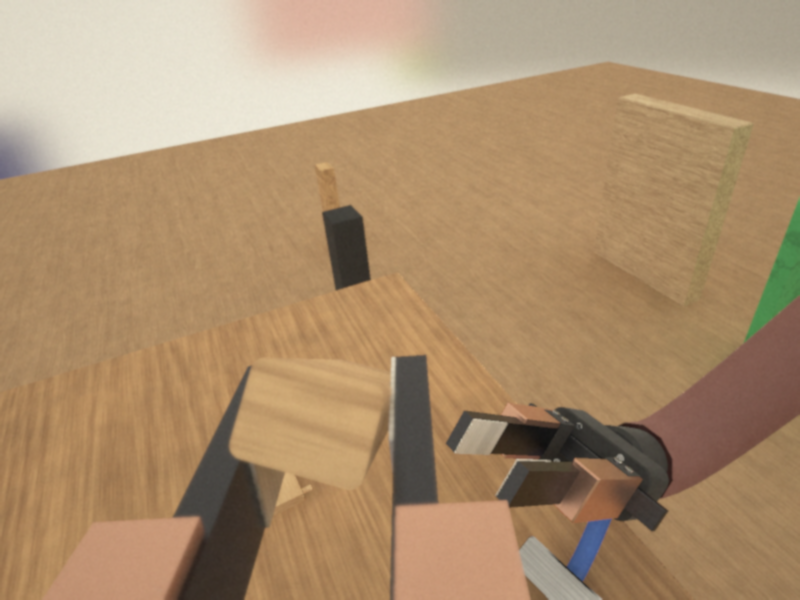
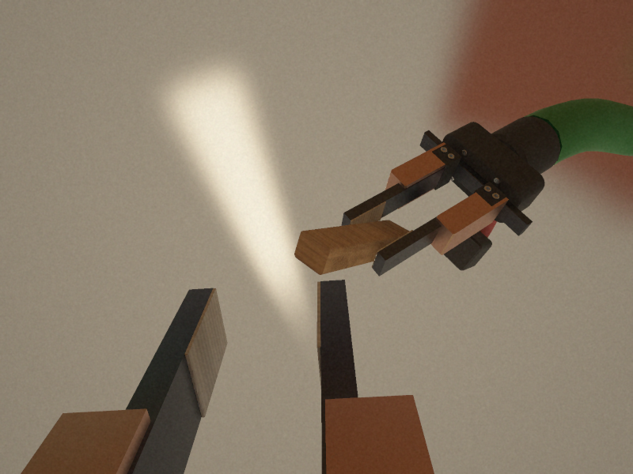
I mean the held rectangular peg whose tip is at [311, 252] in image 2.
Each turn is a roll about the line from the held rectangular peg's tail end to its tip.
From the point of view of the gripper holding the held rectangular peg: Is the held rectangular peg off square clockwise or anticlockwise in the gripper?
clockwise

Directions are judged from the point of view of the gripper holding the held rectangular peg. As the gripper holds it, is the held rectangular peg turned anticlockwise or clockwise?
clockwise
